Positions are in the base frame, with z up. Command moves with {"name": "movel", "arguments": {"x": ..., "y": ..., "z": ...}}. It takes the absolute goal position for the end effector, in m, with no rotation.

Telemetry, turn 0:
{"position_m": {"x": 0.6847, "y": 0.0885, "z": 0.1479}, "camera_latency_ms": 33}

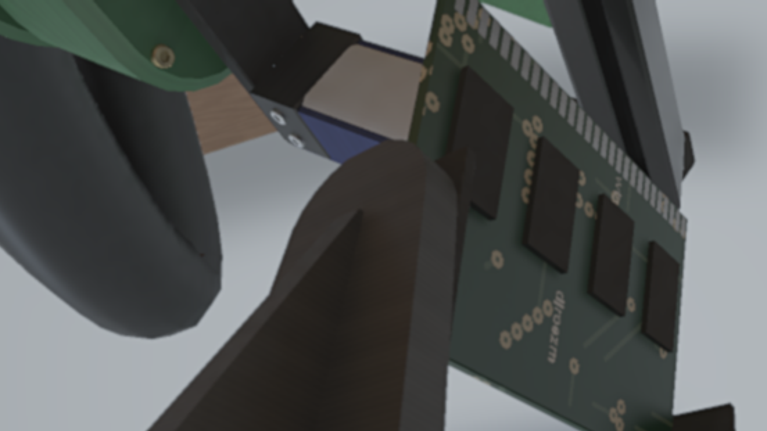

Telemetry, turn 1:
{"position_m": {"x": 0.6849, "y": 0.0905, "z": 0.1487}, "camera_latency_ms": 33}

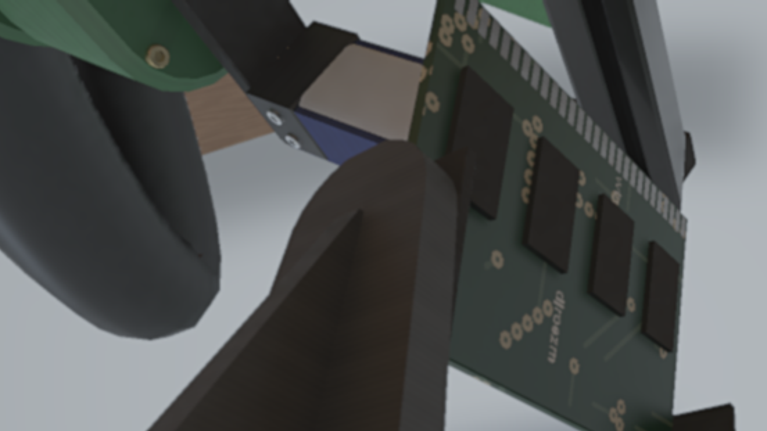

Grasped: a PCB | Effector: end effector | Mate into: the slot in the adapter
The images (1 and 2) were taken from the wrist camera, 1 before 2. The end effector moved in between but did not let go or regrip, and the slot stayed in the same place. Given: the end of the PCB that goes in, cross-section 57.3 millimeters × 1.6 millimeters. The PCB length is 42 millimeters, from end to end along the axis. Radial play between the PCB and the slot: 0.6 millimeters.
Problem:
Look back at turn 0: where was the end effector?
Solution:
{"x": 0.6847, "y": 0.0885, "z": 0.1479}
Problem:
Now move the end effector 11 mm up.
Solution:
{"name": "movel", "arguments": {"x": 0.6849, "y": 0.0905, "z": 0.1597}}
